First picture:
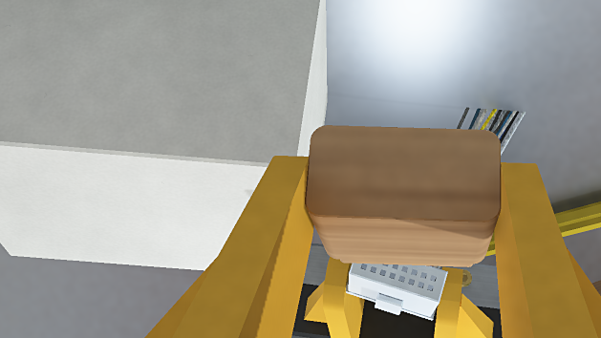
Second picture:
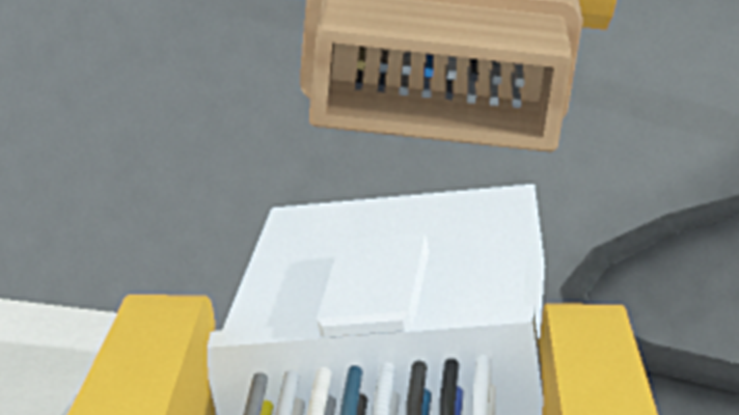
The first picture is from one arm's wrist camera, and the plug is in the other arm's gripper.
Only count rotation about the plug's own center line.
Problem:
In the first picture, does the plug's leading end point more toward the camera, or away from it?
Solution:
Toward
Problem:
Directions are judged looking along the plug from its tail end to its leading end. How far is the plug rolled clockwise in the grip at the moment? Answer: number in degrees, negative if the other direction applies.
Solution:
-9.4
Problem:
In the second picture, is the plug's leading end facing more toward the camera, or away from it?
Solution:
Away
